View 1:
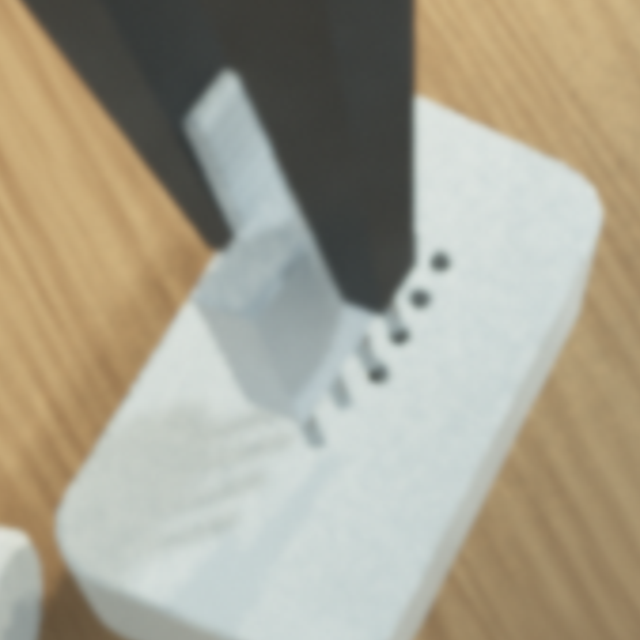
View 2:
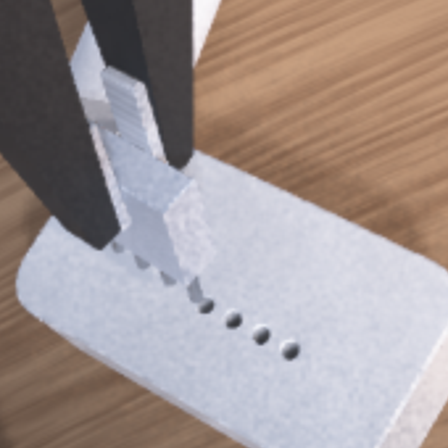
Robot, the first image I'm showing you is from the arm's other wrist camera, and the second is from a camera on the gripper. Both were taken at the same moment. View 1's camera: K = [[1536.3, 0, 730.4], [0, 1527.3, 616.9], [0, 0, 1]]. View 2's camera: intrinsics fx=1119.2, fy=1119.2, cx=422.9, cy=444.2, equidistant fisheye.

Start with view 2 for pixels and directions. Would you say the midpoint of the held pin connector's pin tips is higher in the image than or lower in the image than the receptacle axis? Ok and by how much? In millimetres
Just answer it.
Higher, 6 mm
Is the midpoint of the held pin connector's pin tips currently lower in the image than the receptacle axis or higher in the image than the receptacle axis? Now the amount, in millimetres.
Higher, 6 mm
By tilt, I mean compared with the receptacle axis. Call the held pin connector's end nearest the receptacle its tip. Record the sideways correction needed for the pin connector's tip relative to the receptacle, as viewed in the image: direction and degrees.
Right, 8°
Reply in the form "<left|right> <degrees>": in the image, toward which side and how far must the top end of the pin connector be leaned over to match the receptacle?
left 8
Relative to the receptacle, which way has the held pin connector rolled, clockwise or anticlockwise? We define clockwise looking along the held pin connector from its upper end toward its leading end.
Clockwise
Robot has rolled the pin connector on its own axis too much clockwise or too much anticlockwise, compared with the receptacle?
clockwise
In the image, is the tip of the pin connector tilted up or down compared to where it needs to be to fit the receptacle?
down
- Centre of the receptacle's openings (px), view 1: (408, 316)
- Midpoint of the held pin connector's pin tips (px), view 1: (356, 381)
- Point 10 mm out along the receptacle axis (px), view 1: (410, 268)
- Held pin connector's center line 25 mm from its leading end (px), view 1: (291, 218)
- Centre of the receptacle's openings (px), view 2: (246, 326)
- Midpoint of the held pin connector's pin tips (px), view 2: (157, 272)
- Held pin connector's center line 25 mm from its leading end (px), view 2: (117, 160)
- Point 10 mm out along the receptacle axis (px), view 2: (224, 302)
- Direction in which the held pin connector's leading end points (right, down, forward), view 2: [0.00, 0.42, 0.91]
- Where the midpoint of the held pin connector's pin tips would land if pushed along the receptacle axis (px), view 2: (176, 291)
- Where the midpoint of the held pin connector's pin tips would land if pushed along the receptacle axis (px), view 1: (357, 414)
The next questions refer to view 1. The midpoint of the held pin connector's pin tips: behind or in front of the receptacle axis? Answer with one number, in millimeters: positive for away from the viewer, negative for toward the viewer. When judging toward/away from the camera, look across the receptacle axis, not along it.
-12
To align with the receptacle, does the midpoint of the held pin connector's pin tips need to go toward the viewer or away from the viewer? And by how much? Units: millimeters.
Away, 12 mm
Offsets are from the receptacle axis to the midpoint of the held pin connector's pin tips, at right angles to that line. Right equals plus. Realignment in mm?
5 mm
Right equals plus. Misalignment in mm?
-5 mm
